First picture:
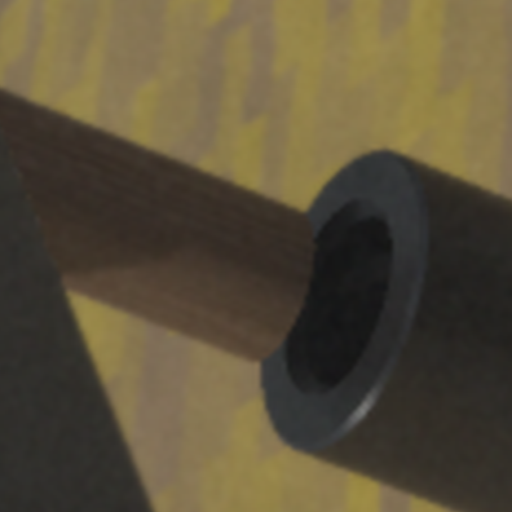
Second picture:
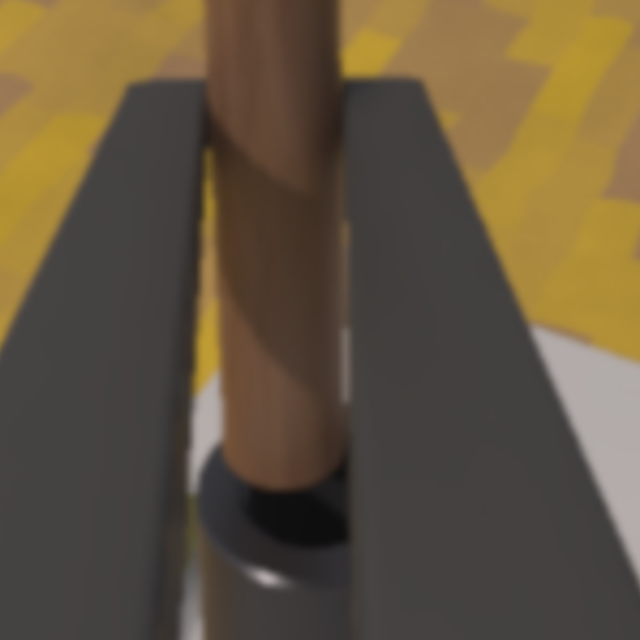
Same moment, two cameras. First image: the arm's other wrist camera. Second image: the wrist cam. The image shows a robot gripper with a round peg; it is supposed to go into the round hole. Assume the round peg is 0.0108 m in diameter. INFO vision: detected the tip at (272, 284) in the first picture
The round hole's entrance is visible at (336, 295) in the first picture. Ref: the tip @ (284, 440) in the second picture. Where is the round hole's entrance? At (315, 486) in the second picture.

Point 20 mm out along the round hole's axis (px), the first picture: (76, 190)
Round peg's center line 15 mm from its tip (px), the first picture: (79, 207)
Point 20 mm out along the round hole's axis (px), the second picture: (312, 304)
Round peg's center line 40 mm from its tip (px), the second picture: (273, 55)
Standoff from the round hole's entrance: 3.1 mm
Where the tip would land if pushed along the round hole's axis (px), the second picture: (285, 466)
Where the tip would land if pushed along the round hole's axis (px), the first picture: (311, 300)

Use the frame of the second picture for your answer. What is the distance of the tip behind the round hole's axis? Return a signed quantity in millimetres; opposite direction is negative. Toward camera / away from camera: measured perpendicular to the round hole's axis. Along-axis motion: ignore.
2.3

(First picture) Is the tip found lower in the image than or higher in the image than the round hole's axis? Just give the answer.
Lower

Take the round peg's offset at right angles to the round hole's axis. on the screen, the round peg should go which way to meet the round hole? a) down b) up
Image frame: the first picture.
b
